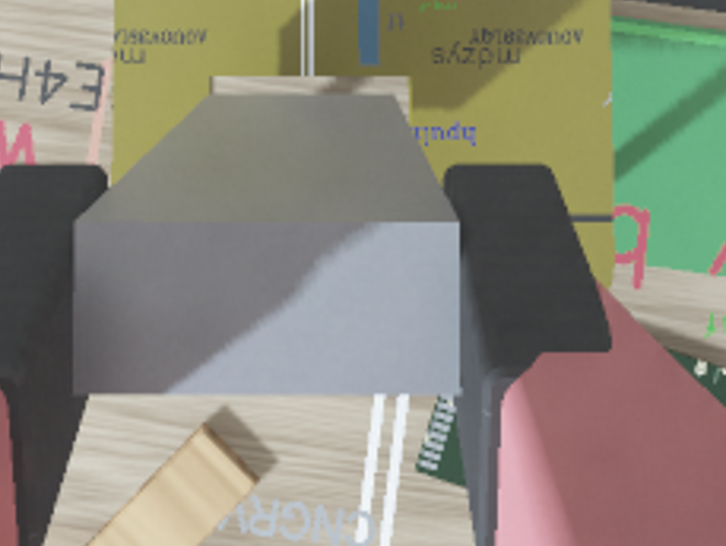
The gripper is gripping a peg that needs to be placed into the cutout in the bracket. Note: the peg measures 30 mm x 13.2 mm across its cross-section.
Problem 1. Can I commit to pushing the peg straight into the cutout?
Yes. It's lined up and straight, so guide it straight in.
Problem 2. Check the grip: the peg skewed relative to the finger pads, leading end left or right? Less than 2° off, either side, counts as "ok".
ok
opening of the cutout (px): (310, 128)
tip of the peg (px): (301, 134)
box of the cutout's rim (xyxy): [208, 76, 411, 180]
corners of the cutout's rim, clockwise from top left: (209, 76), (411, 76), (411, 180), (208, 180)
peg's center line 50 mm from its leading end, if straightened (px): (290, 190)
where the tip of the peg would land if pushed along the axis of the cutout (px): (302, 128)
